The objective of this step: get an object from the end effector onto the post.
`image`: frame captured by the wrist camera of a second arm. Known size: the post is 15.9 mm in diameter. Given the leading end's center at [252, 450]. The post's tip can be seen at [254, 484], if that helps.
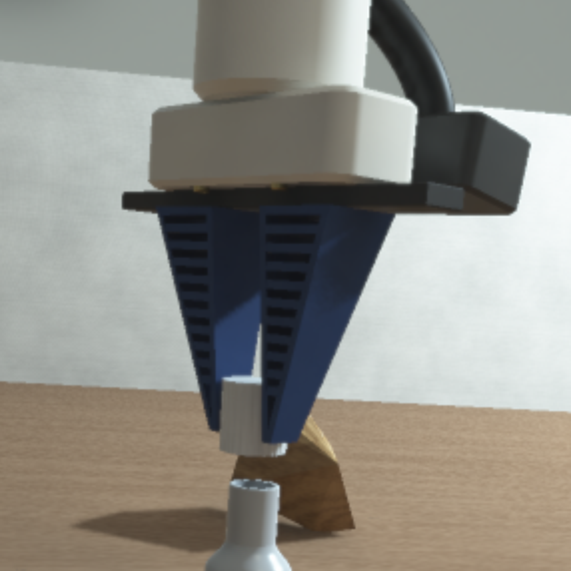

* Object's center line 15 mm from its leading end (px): [255, 403]
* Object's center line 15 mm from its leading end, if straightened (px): [255, 403]
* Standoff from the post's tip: 10.7 mm
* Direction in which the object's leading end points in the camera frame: [-0.05, 0.99, 0.16]
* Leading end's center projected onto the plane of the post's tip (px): [249, 484]

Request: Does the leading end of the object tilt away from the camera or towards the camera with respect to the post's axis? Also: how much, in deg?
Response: 1 deg away
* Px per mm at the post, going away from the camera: 0.6
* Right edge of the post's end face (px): [279, 486]
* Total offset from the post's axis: 1.5 mm
